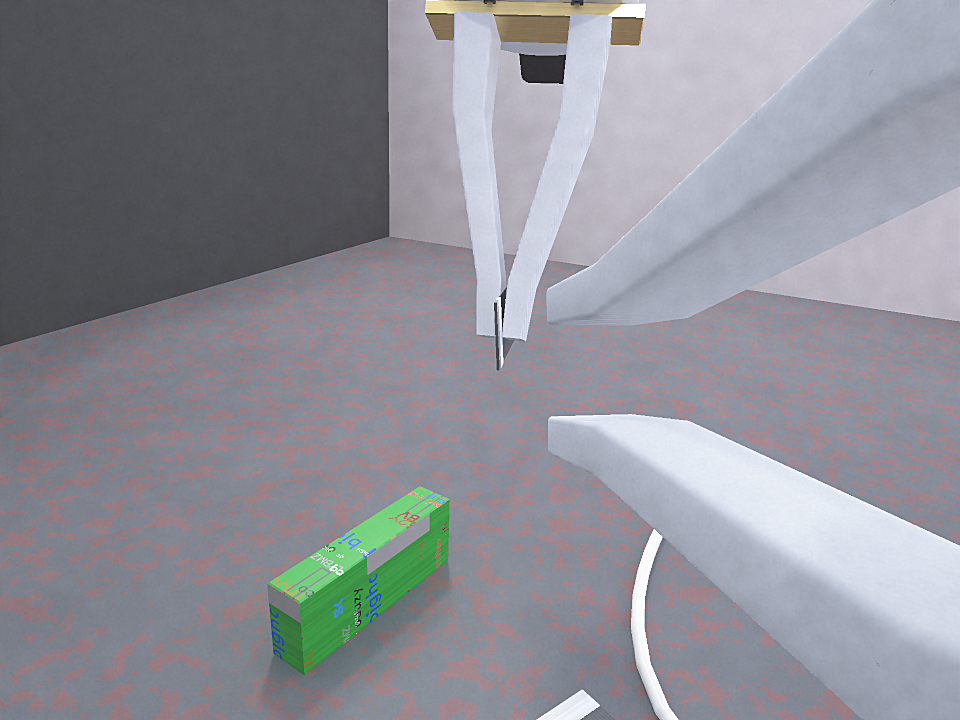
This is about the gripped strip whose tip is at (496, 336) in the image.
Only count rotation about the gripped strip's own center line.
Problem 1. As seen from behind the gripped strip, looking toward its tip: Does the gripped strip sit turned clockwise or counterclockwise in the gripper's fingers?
clockwise
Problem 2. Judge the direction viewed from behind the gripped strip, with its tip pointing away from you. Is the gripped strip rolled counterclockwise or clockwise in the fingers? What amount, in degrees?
6° clockwise
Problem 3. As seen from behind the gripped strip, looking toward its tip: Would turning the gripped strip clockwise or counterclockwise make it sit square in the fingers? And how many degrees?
6° counterclockwise
